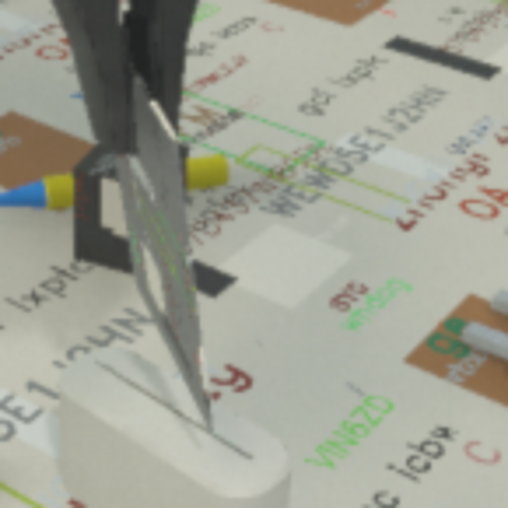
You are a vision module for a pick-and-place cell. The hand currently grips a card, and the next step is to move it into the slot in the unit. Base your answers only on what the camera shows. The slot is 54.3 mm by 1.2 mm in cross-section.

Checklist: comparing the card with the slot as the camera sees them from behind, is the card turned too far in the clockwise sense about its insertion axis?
Yes

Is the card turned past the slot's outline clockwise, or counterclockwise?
clockwise

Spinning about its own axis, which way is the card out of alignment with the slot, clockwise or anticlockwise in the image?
It's out clockwise.

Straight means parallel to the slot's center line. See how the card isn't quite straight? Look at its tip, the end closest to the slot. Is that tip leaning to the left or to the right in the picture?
Right

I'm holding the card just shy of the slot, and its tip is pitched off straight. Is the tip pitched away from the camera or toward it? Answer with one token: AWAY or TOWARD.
AWAY

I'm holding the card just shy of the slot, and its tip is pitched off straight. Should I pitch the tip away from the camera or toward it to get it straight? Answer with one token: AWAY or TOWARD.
TOWARD
